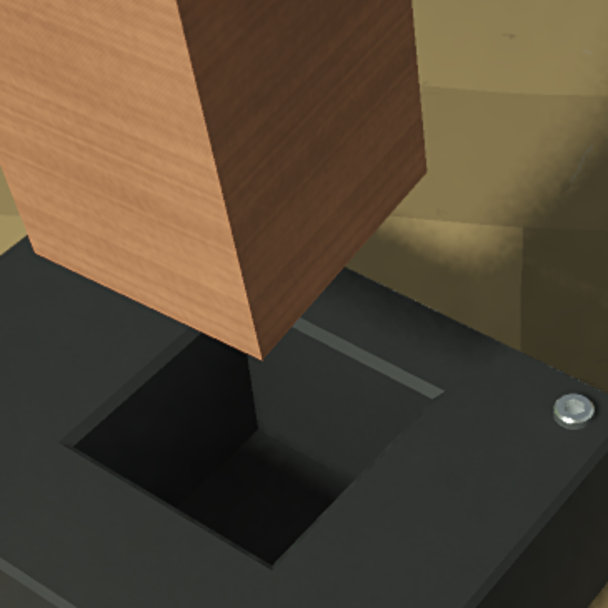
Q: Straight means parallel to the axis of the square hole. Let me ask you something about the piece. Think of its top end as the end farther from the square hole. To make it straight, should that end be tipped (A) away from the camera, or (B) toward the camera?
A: A

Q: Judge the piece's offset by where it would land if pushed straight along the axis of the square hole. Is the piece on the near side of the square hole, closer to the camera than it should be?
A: Yes

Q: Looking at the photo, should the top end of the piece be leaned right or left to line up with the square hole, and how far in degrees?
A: Right, 4°

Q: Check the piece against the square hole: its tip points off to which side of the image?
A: Right

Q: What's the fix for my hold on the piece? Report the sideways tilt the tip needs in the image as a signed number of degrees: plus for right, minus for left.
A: -4°

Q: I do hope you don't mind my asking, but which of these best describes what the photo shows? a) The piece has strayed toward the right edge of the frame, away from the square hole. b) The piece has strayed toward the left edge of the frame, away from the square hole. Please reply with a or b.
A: a

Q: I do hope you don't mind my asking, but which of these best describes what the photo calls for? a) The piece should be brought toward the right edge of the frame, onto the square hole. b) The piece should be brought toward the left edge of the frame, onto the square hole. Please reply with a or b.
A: b

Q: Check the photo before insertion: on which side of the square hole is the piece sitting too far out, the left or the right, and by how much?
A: The right, 1.0 mm

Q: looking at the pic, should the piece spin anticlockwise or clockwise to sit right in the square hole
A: clockwise
